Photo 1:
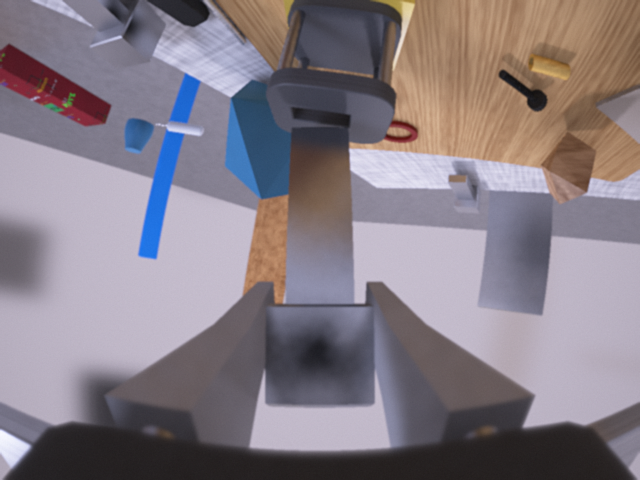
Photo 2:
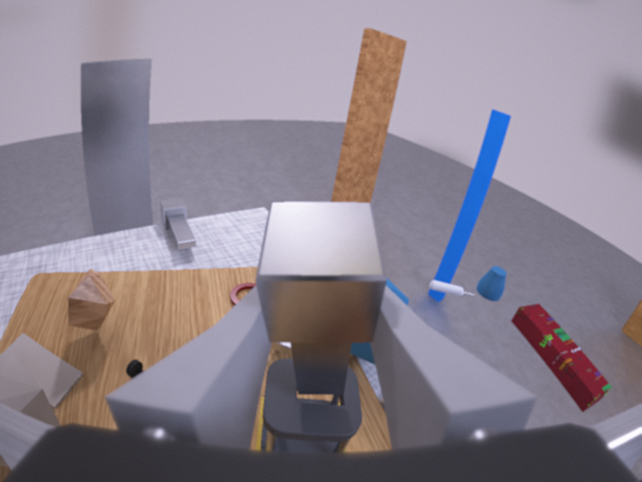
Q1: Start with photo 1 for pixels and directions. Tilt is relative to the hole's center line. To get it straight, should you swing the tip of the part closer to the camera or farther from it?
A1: closer
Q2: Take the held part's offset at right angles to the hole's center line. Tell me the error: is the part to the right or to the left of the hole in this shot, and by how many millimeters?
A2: To the right, 0.8 millimeters
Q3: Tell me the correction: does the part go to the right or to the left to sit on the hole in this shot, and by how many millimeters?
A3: To the left, 0.8 millimeters
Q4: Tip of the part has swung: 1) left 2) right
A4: 1
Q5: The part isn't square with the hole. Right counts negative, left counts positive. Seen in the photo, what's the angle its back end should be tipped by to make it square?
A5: 8.2°
